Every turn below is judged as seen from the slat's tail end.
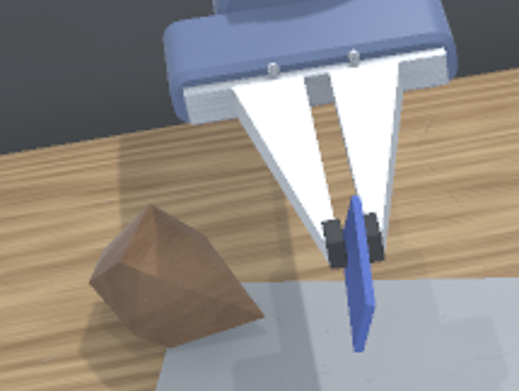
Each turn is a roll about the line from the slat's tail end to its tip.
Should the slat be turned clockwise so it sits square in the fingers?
Yes

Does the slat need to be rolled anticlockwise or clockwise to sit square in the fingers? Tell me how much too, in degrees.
19° clockwise
